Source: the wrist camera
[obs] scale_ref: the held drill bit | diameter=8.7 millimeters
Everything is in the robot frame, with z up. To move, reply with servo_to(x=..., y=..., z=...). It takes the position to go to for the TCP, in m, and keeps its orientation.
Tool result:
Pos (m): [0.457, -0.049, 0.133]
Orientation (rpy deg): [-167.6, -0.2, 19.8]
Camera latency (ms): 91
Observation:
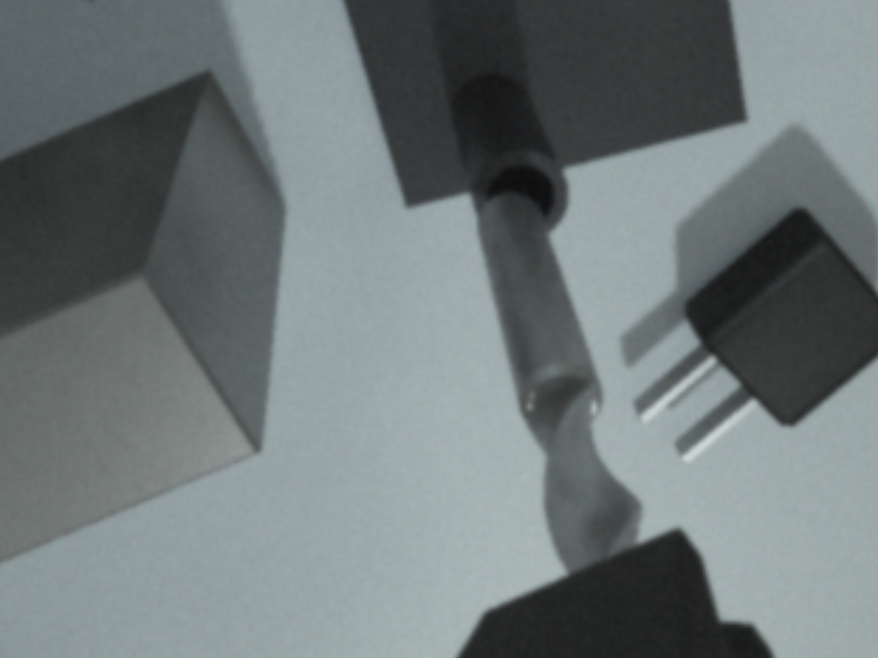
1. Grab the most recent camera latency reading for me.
91 ms
